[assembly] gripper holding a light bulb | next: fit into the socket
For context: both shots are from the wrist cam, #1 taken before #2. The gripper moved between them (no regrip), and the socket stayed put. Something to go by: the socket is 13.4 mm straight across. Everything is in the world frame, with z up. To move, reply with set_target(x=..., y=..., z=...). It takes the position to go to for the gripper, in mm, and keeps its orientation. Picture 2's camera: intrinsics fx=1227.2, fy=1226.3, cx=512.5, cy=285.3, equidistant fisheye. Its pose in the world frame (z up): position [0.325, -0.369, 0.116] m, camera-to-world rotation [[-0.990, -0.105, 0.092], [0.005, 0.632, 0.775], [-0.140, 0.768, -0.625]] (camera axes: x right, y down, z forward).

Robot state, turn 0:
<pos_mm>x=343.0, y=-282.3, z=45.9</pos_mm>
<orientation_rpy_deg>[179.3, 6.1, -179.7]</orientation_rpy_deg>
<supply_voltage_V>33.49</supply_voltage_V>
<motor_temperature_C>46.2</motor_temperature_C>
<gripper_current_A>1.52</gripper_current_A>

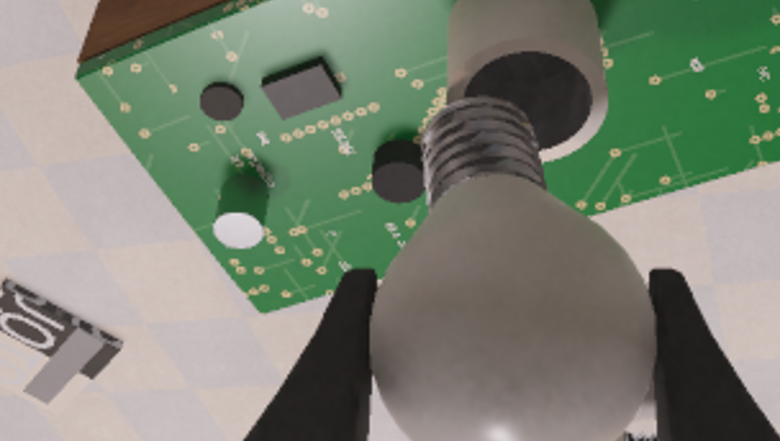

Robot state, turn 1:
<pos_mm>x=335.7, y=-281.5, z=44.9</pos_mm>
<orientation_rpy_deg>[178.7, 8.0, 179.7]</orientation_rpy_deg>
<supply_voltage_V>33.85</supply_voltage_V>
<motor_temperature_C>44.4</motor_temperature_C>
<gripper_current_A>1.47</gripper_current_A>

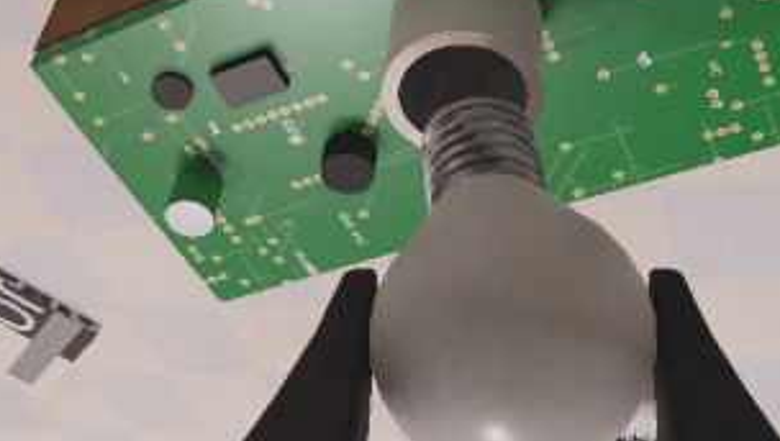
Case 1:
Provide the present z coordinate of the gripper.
44.9 mm
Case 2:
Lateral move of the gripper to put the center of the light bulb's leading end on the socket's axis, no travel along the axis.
set_target(x=337.1, y=-285.2, z=44.9)
